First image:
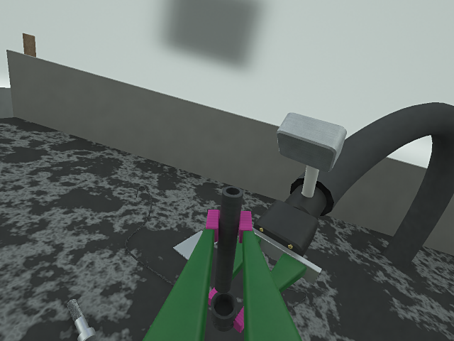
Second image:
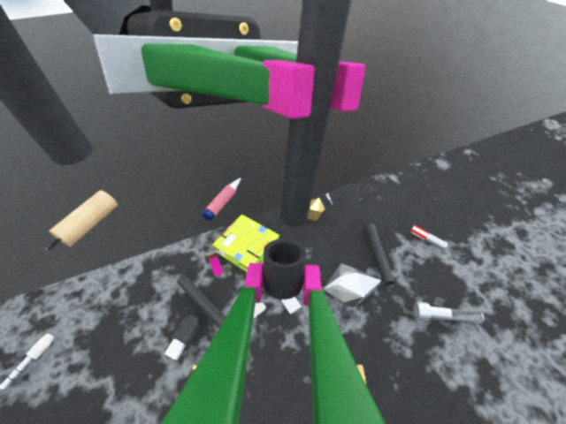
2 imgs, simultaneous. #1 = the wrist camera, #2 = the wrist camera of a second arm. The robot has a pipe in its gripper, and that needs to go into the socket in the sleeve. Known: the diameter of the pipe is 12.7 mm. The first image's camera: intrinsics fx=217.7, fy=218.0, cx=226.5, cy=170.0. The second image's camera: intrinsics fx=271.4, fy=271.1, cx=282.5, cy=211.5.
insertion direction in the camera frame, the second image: [-0.04, 0.84, 0.54]
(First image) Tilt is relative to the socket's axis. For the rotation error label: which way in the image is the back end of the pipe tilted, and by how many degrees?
Right, 3.2°
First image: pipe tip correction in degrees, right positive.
3.2
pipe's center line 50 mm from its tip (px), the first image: [228, 233]
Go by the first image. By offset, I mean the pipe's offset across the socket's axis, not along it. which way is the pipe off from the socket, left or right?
left
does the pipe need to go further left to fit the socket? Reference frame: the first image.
no
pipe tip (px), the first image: [222, 285]
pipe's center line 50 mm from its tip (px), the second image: [310, 107]
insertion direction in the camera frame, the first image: [-0.02, 0.82, 0.57]
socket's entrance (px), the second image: [284, 251]
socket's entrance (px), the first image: [224, 303]
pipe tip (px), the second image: [293, 217]
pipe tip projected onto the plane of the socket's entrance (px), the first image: [222, 299]
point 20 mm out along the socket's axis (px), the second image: [286, 218]
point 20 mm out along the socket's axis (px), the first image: [224, 291]
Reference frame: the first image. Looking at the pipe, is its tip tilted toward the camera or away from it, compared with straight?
toward
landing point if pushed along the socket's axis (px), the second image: [290, 253]
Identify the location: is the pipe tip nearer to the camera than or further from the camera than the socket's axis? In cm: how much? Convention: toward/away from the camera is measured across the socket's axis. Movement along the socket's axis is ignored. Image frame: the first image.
further, 0.31 cm
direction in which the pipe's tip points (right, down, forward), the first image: [-0.08, 0.90, 0.43]
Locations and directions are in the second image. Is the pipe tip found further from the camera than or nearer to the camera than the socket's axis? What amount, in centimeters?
nearer, 0.13 cm
